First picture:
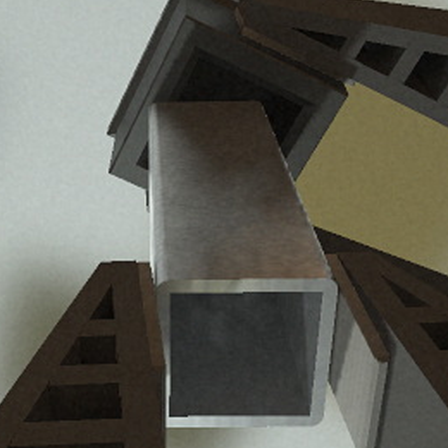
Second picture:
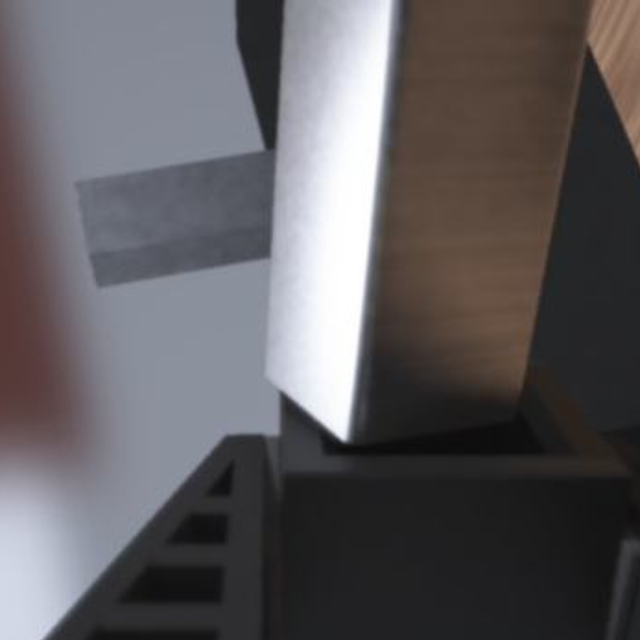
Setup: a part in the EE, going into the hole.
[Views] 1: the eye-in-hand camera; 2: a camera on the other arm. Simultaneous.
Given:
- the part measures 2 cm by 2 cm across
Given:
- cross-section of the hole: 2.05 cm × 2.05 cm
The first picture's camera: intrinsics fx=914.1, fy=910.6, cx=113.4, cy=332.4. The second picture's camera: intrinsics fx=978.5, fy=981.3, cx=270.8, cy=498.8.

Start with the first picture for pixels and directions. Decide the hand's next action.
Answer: Swing the part's tail end 3.0 degrees left, pivoting on its tip. Turn it 25.8 degrees clockwise, as seen from its tail end. Shift the part 4 mm right and 3 mm to the near side. Then guide it straight in.
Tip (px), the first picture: (204, 156)
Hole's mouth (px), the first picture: (224, 135)
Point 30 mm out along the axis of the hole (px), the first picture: (231, 206)
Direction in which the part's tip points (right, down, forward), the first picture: [0.02, -0.50, 0.86]
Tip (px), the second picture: (386, 394)
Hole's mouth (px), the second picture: (432, 408)
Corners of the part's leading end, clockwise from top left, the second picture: (259, 371), (413, 352), (522, 418), (351, 446)
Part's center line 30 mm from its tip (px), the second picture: (422, 85)
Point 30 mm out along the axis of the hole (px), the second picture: (456, 96)
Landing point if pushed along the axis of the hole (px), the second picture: (385, 403)
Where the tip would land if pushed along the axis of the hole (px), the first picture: (204, 154)
